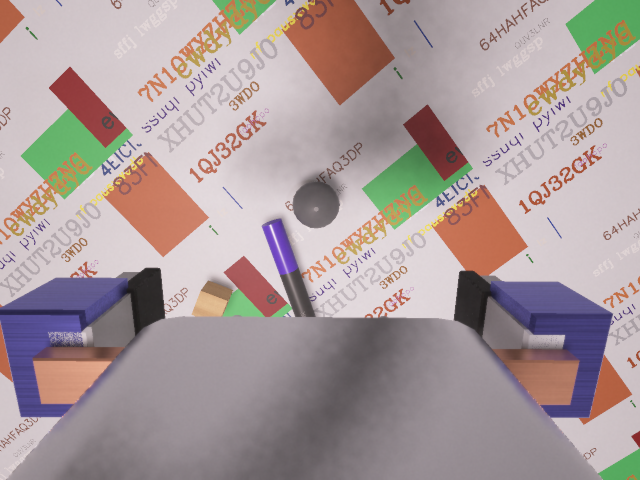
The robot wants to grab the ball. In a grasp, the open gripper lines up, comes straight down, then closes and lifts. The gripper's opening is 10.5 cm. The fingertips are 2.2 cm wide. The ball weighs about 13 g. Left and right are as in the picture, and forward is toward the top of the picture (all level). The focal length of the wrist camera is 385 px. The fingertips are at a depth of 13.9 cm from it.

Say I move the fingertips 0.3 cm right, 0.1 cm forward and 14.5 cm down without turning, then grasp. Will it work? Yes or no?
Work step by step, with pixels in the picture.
Open fingertips: (242, 217) and (387, 219)
Their height above the table: 2.0 cm
Way in: clear.
The fingers overlap it by 1.4 cm from their tips.
Width at the pads: 3.3 cm
Once gripped, the pads press on it about 10° from head-on.
Weight: about 13 g
Center of mass: (316, 204), 0.7 cm horizontally from the middle of where it's gripped
The pads can hold that.
Answer: Yes
